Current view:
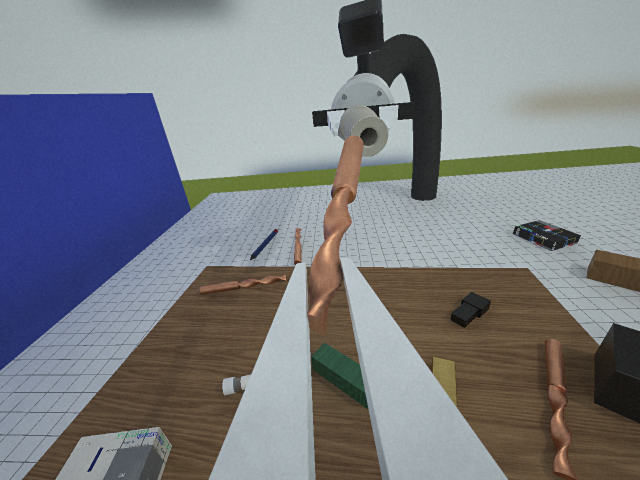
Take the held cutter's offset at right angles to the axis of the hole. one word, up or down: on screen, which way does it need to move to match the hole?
down
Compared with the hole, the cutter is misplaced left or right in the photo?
Left
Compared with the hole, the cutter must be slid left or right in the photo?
Right
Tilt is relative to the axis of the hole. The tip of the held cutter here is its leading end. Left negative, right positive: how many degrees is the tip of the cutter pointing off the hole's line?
14°
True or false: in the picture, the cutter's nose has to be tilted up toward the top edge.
False
